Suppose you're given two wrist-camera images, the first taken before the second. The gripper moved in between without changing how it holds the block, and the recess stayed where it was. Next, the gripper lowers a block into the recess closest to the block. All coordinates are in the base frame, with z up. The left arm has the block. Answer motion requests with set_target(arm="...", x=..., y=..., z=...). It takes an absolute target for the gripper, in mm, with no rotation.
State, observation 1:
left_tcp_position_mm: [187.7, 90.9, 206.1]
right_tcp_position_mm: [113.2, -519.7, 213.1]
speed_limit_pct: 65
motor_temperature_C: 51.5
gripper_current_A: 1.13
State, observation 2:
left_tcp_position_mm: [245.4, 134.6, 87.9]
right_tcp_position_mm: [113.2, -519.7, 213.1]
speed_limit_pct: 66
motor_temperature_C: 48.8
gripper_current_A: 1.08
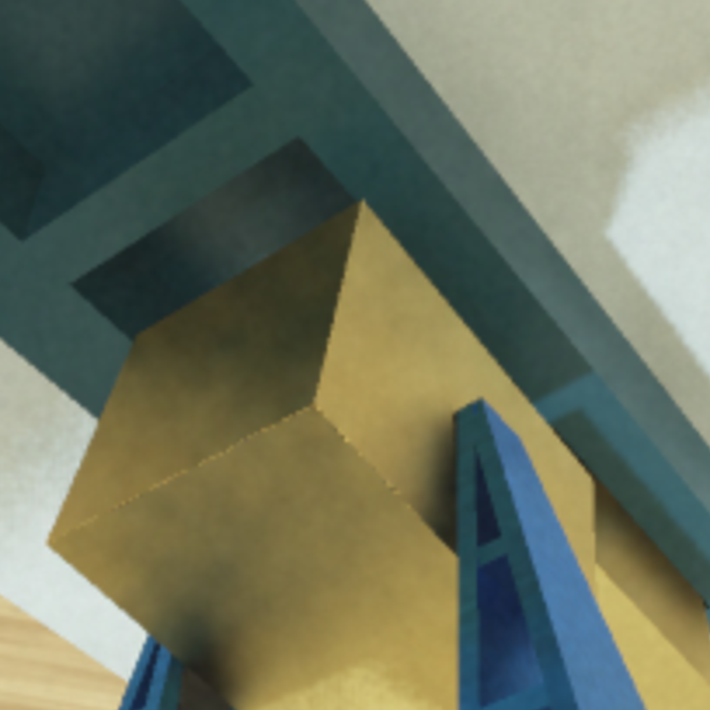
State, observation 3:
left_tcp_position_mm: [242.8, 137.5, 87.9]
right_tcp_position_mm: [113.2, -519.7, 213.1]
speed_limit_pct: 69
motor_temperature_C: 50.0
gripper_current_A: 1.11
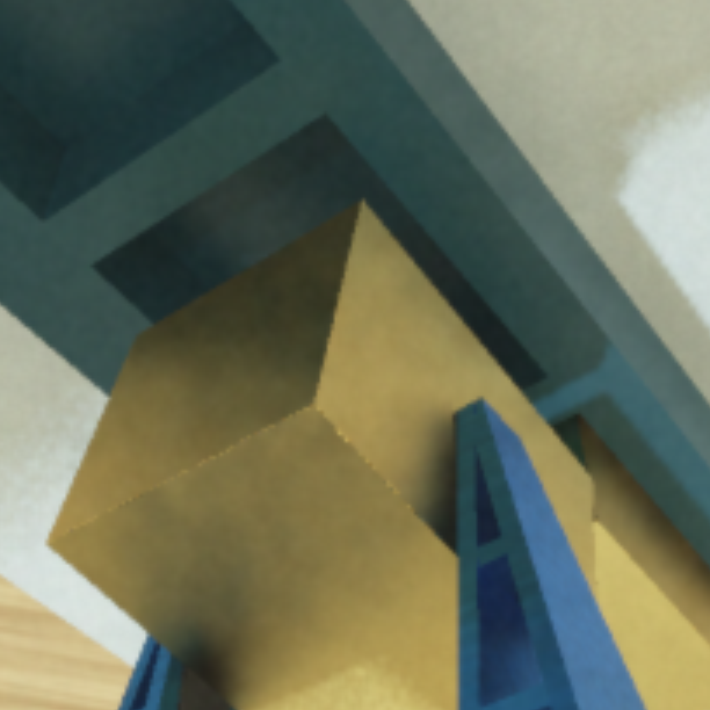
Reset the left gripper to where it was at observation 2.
set_target(arm="left", x=245.4, y=134.6, z=87.9)
